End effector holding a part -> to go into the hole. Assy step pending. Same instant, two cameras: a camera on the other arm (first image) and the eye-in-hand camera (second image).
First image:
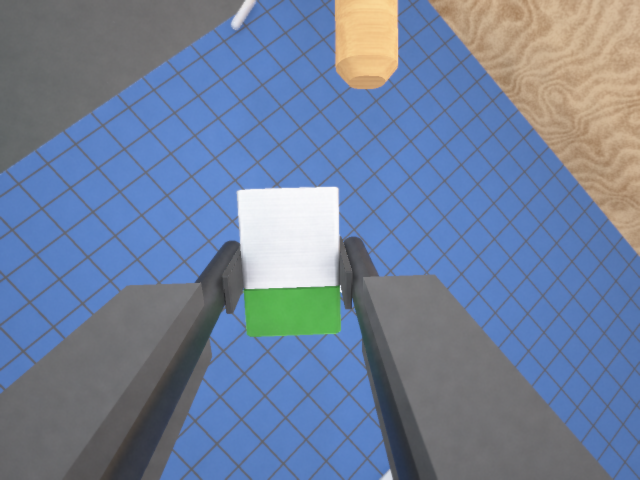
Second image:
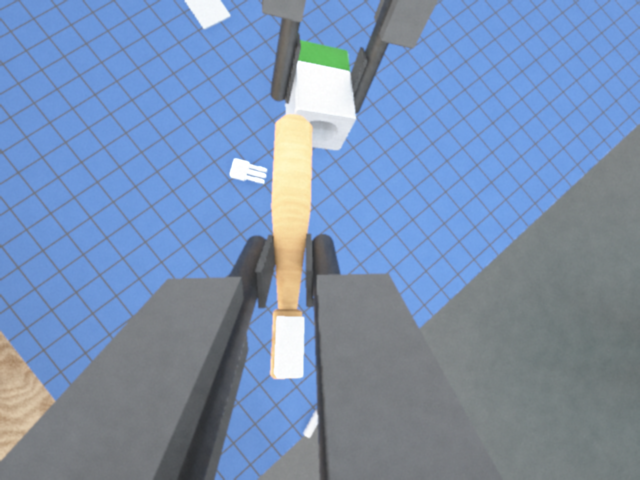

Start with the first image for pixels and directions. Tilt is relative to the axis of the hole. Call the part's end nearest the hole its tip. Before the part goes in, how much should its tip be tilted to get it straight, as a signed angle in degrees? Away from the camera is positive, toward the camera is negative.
+10°
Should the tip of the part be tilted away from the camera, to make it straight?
Yes
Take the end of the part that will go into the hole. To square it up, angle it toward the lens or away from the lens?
Away from the lens
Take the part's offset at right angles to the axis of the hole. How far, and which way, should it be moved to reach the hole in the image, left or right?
25.8 mm left
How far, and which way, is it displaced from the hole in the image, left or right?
25.8 mm right
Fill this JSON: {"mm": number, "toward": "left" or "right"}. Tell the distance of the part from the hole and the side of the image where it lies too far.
{"mm": 25.8, "toward": "right"}
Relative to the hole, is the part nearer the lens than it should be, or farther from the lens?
Nearer
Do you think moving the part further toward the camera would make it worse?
Yes
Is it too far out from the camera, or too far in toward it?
Too far in toward the camera, 37.3 mm.
